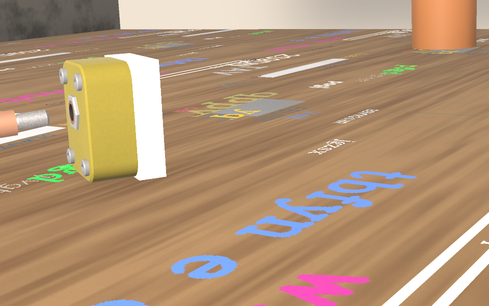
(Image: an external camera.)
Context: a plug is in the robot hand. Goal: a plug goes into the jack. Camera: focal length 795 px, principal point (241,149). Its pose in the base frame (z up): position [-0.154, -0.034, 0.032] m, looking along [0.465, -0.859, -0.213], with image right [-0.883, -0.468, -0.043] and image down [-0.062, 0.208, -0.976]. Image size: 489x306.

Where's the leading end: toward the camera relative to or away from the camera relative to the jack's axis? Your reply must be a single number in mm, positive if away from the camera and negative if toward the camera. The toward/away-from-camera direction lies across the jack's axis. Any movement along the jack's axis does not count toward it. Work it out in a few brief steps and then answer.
Leading end at (48,117), jack at (71,112)
Gap along the axis ≈ 7.9 mm
Pushed straight in, it lands at (71,114)
Its miss has a component of 0.0 px away from the camera
Scale that way ≈ 0.63 px/mm
Offset = 0.0 / 0.63 = 0.0 mm
Answer: 0.0
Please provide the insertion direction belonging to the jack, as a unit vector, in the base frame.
[-0.61, -0.80, 0.00]
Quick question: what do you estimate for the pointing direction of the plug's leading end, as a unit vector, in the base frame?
[-0.61, -0.79, 0.05]
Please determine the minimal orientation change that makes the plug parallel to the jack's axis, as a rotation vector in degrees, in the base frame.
[2, -2, 0]
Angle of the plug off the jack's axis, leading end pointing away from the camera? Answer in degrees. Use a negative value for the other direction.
-1
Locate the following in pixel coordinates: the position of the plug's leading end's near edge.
(49,117)
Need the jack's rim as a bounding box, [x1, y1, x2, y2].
[69, 103, 73, 121]
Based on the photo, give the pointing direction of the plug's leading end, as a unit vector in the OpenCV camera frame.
[0.91, -0.17, 0.39]
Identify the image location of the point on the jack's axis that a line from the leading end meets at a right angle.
(48,115)
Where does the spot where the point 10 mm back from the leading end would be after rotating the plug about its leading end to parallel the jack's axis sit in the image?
(18,120)
